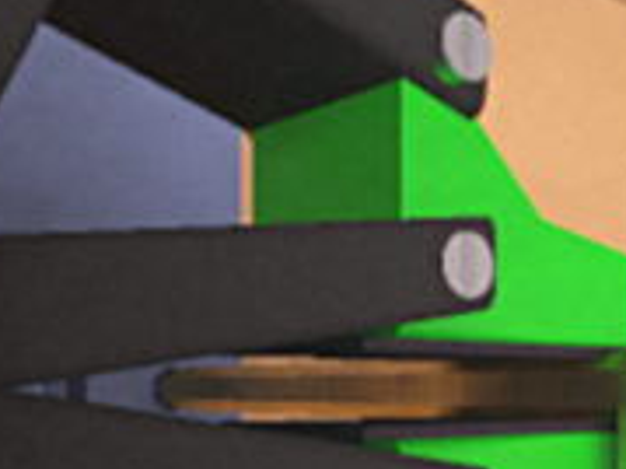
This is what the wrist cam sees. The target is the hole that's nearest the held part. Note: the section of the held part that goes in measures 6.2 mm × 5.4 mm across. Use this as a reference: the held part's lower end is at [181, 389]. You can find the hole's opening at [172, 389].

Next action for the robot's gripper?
It's lined up and straight, so slide it straight in.

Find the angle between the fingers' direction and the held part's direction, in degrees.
90

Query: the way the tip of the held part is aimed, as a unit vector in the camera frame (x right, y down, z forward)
[-0.70, 0.00, 0.71]

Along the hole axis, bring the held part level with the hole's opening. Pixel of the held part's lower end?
[172, 389]

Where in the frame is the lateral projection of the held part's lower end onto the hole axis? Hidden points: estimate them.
[180, 389]
